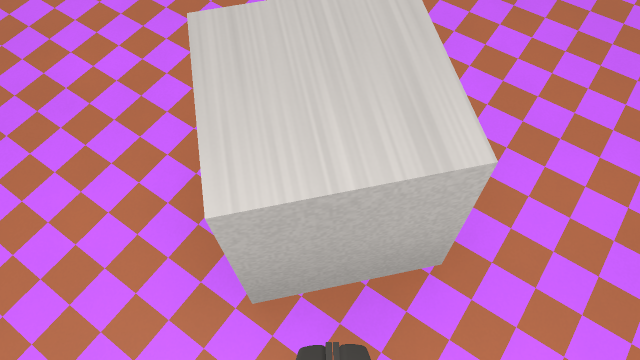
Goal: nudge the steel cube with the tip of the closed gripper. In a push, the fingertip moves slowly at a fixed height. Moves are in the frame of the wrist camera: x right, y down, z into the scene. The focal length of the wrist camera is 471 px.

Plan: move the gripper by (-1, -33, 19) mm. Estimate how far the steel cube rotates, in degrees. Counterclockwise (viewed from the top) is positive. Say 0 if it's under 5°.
0

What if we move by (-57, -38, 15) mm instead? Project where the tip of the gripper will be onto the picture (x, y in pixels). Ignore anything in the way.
(116, 191)
